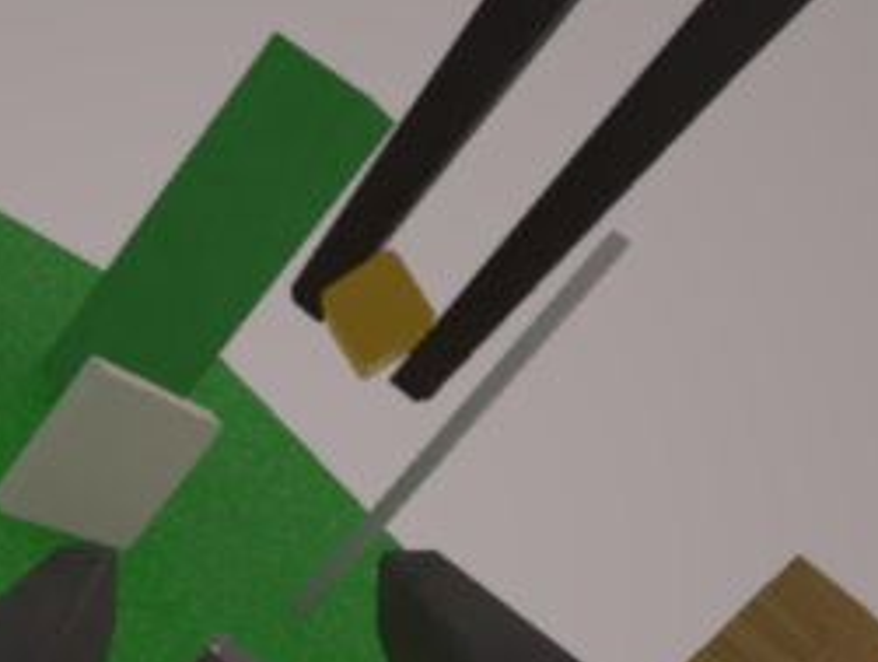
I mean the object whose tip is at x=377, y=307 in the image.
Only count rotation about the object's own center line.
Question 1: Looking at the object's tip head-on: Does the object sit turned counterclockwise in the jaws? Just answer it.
no

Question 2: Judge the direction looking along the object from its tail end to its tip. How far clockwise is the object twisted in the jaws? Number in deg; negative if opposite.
-18

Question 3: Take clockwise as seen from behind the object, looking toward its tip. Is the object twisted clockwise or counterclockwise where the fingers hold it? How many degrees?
counterclockwise, 18 degrees

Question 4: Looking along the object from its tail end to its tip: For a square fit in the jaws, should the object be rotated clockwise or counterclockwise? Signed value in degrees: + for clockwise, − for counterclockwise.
+18
